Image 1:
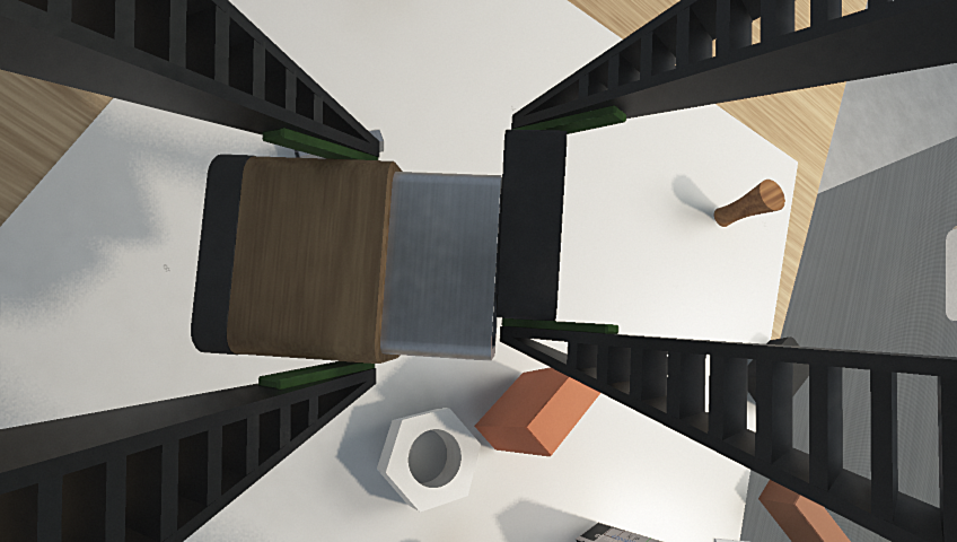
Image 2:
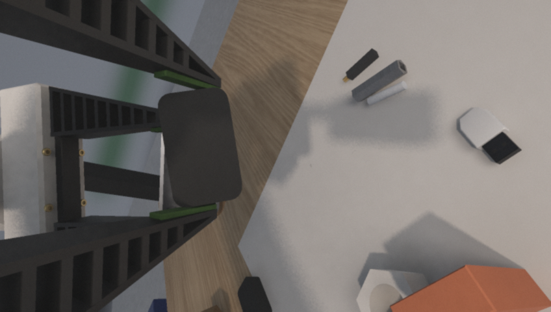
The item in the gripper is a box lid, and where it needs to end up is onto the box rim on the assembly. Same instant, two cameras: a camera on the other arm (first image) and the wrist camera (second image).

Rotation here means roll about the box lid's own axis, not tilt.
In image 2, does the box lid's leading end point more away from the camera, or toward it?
Away
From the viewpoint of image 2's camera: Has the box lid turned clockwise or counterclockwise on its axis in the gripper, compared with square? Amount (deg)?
Counterclockwise, 11°
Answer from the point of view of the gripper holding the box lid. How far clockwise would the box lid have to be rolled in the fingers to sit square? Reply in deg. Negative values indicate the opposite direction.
11
